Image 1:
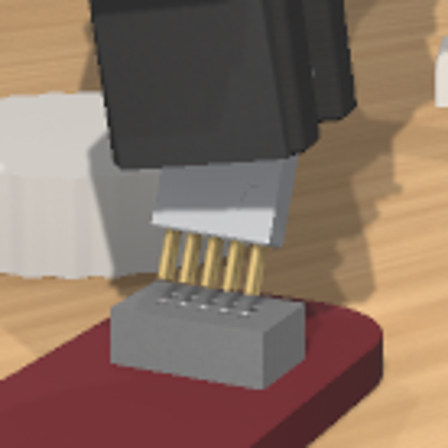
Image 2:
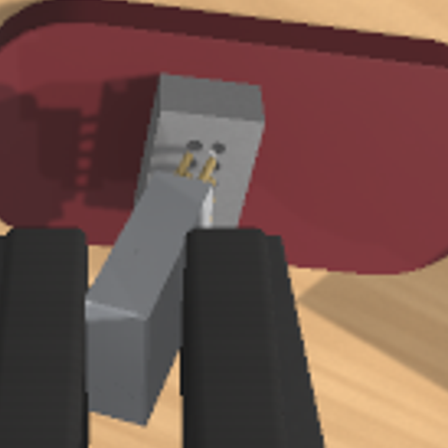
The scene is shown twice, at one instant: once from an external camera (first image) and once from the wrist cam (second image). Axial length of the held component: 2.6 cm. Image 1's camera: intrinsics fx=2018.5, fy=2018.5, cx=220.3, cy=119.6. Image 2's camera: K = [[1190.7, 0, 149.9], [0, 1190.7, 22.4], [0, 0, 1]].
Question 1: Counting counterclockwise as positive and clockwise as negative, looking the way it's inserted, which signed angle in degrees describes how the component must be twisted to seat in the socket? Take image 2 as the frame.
-8.4°
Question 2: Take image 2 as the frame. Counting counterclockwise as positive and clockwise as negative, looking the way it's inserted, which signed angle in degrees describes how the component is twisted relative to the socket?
8.4°
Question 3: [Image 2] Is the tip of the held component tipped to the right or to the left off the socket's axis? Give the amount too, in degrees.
Right, 18.8°
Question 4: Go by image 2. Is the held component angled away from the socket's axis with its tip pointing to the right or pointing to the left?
Right
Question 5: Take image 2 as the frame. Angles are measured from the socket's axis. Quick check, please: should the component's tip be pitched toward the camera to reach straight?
Yes
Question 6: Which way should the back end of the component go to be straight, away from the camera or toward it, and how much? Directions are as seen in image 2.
Away from the camera, 6.0 degrees.
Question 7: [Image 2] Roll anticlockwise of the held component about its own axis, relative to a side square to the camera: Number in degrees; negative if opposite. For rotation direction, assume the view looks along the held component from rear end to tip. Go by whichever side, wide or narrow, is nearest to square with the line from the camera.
18.2
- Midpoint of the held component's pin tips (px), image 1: [208, 286]
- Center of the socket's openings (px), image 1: [208, 305]
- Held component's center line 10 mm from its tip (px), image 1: [223, 198]
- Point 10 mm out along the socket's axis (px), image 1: [208, 219]
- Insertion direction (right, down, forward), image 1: [0.00, 0.97, 0.23]
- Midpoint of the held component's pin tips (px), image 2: [198, 196]
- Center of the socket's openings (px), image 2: [197, 183]
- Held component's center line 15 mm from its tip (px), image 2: [154, 286]
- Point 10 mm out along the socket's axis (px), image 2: [201, 248]
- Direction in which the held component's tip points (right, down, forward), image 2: [0.32, -0.46, 0.83]
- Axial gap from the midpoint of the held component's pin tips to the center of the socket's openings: 2.2 mm
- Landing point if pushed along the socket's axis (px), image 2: [197, 183]
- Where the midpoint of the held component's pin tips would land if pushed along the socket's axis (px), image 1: [208, 305]
